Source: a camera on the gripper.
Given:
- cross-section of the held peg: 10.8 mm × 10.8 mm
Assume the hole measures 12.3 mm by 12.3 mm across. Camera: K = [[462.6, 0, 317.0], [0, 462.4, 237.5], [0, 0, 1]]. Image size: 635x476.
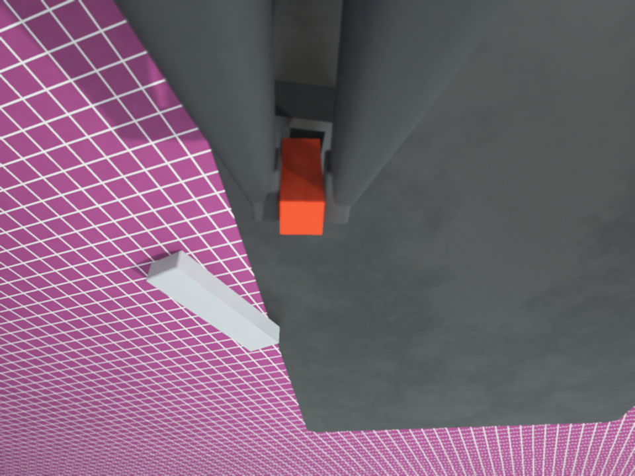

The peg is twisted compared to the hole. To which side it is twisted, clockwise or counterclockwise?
Counterclockwise
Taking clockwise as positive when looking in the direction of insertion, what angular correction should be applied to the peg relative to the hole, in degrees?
5°
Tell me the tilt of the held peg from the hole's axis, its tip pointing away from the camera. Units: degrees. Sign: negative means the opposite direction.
+6
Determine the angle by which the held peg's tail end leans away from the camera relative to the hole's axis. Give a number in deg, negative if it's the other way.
-6
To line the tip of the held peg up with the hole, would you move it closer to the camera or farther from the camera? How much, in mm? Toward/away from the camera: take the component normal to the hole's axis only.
farther, 1.7 mm
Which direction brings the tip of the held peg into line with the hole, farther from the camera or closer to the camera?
farther
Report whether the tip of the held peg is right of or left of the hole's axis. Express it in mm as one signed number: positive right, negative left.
+0.1
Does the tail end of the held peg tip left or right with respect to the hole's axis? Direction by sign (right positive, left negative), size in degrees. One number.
+2
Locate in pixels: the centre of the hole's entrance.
(300, 146)
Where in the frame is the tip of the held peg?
(300, 154)
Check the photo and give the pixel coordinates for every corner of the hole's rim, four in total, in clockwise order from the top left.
(282, 127), (323, 132), (317, 164), (279, 160)
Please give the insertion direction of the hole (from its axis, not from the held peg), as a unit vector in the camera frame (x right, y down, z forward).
[0.00, -0.75, 0.66]
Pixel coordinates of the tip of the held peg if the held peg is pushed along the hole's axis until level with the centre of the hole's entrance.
(301, 142)
